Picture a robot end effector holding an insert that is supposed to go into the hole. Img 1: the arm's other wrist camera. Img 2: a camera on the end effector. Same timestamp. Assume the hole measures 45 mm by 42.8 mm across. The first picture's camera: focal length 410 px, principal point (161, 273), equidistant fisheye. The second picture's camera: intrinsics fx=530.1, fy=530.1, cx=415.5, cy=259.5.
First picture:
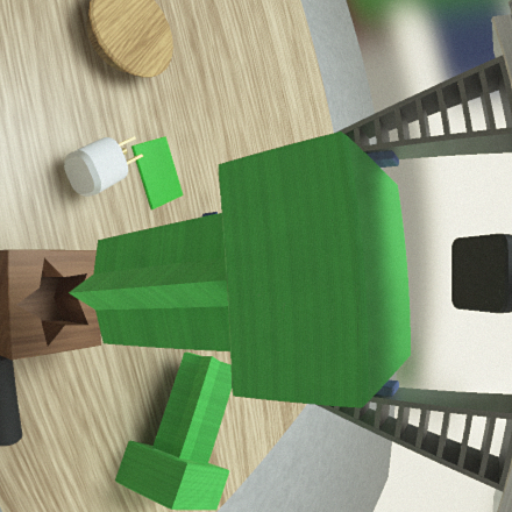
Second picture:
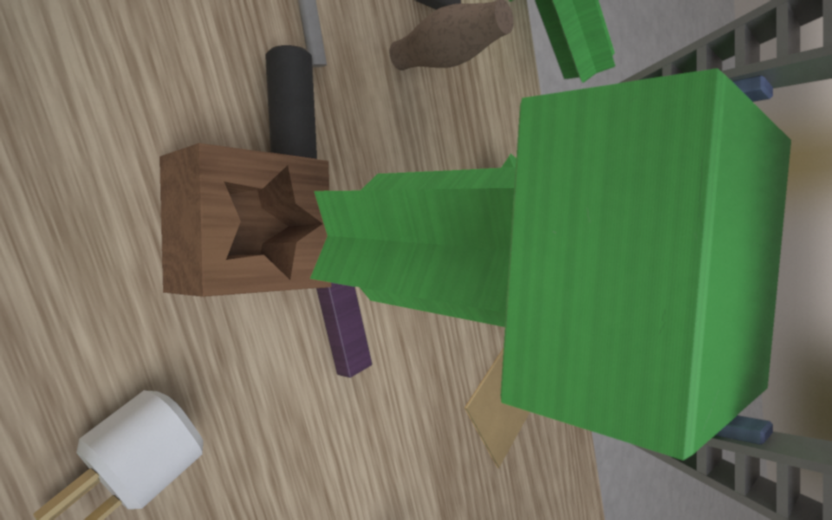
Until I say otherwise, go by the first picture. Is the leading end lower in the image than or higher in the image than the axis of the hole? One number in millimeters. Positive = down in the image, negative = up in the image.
-7
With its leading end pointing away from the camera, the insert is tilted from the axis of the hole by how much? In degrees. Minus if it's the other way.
+1
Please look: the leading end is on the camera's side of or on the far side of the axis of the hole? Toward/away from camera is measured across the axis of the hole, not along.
camera's side
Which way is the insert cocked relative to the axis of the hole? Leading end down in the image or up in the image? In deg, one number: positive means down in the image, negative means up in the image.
+5
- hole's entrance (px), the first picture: (57, 301)
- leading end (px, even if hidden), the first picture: (111, 291)
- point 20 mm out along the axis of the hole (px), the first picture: (80, 304)
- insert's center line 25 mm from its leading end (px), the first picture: (153, 288)
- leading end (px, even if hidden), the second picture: (355, 236)
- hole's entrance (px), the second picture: (272, 222)
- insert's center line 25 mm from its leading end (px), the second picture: (411, 241)
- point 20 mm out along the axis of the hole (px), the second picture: (303, 219)
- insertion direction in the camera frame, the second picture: [-0.73, 0.00, 0.69]
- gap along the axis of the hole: 46 mm
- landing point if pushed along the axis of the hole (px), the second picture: (277, 240)
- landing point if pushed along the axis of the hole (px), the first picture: (54, 288)
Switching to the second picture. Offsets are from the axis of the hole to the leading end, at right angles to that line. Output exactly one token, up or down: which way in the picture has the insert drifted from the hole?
down
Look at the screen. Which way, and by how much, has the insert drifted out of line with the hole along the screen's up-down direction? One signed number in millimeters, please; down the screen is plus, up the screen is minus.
+7 mm
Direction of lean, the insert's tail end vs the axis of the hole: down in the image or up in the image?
down
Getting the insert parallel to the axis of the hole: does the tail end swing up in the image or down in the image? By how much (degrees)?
5 degrees up
